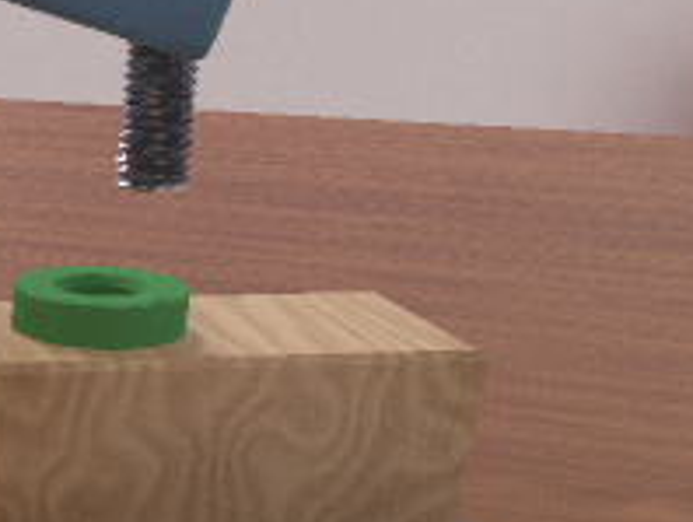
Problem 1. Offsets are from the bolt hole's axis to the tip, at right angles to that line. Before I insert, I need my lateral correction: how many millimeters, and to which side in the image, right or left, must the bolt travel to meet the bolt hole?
6.5 mm, left

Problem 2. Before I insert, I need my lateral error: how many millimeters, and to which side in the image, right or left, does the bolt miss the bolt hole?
6.5 mm, right

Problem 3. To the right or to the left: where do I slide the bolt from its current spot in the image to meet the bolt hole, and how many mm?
To the left, 6.5 mm
